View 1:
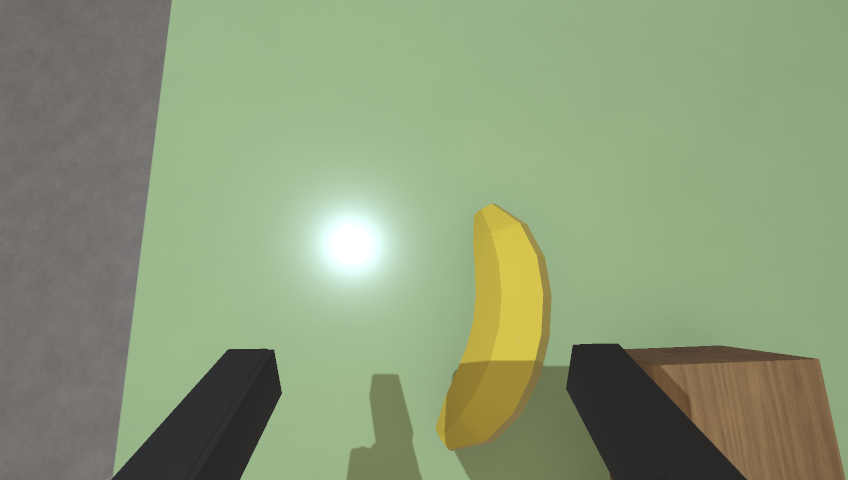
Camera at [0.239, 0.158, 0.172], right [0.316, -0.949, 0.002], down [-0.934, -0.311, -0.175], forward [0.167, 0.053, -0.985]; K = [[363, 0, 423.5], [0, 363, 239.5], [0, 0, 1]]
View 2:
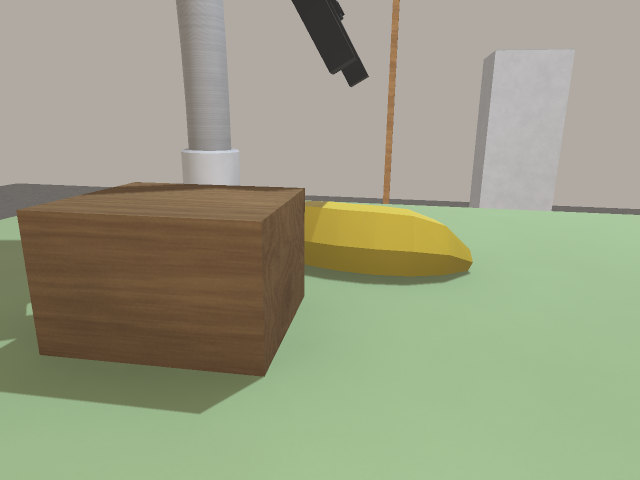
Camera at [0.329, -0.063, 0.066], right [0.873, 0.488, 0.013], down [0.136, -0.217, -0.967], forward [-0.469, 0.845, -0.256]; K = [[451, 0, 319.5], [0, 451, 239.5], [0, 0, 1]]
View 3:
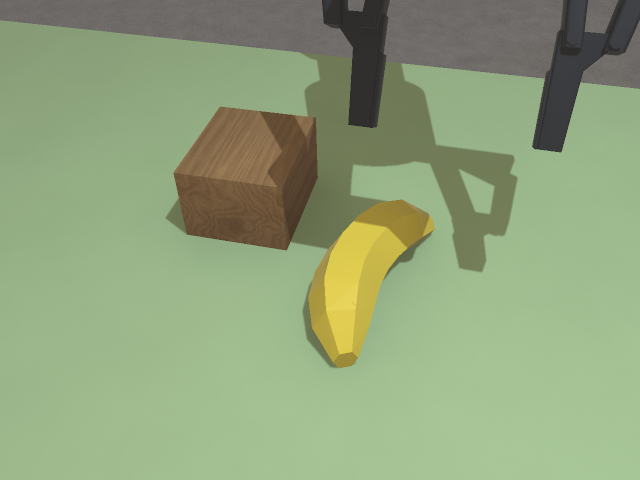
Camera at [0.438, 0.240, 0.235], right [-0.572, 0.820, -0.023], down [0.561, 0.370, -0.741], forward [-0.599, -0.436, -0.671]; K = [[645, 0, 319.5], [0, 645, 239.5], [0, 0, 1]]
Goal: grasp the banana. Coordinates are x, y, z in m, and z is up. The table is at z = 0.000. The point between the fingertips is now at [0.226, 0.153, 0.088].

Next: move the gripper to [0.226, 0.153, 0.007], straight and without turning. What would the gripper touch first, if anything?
The banana

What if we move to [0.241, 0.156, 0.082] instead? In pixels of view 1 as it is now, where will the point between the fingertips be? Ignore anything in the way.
[432, 301]

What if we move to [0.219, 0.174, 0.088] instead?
[326, 368]

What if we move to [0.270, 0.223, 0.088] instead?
[215, 102]

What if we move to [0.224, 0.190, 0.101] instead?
[240, 324]
